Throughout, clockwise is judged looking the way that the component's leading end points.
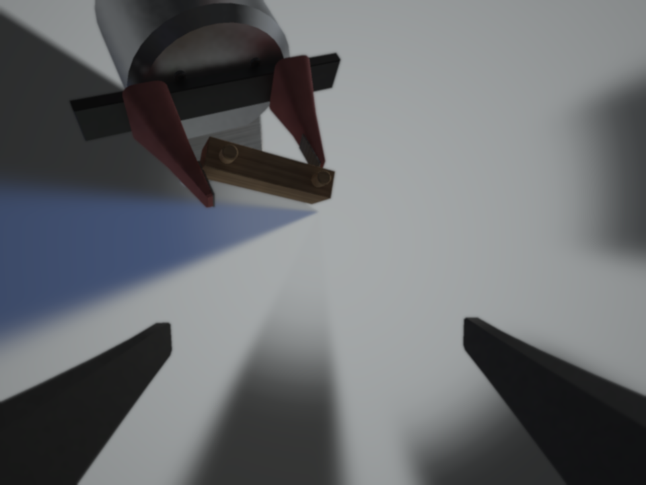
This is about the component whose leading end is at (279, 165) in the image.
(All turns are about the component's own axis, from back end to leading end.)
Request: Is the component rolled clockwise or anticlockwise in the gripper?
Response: Anticlockwise

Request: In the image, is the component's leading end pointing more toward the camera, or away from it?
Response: Toward

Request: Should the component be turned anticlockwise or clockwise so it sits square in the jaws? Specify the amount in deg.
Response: Clockwise, 30 degrees
